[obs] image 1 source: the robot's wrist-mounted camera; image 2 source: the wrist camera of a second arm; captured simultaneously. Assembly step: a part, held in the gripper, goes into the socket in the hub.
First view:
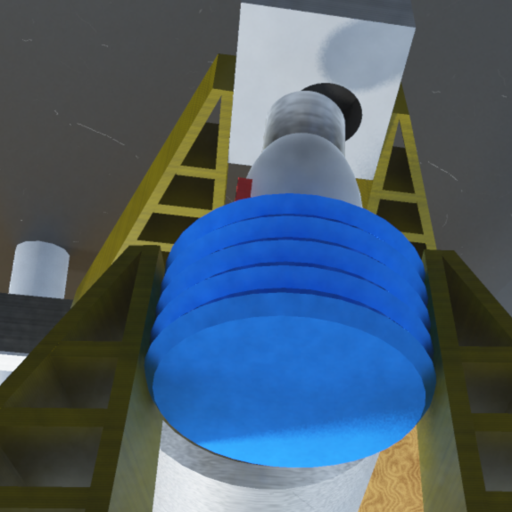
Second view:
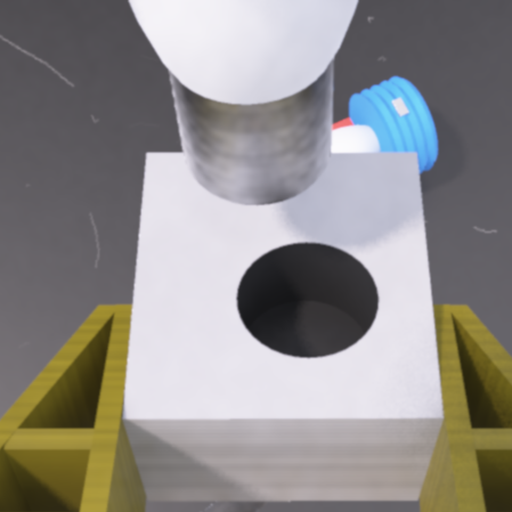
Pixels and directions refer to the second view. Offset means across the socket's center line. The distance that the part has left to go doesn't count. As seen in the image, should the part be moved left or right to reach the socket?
Right
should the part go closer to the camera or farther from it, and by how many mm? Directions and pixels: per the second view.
closer to the camera, 5.9 mm
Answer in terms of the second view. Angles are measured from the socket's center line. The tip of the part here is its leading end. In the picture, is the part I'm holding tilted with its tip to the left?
No
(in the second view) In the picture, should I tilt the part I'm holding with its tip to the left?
Yes
